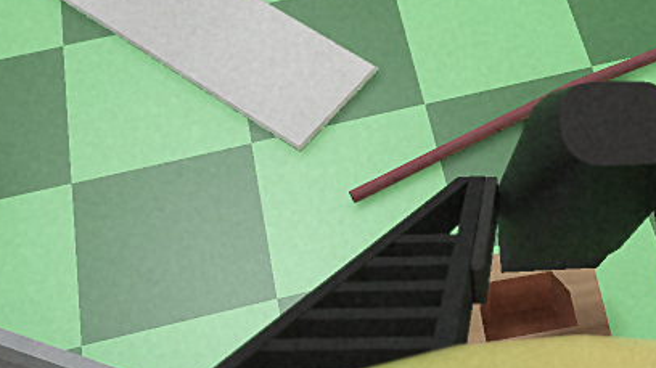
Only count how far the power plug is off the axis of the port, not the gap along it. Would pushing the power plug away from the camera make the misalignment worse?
Yes

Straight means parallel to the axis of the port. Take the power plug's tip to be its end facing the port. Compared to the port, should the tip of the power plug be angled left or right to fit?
Right.

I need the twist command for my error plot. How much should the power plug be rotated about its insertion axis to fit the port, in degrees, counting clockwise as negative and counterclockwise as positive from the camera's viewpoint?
4°

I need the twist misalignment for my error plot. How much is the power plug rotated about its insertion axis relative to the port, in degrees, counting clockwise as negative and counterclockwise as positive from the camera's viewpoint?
-4°

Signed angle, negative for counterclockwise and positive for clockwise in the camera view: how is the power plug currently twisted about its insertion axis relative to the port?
4°

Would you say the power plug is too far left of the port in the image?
No

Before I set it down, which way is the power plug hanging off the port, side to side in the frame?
Right

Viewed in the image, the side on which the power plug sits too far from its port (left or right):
Right

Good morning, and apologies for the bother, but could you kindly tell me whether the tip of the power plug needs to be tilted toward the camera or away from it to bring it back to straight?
Toward

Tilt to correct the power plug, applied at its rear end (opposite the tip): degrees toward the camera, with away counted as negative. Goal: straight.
-12°

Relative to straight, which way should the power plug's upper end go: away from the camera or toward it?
Its upper end should go away from the camera.
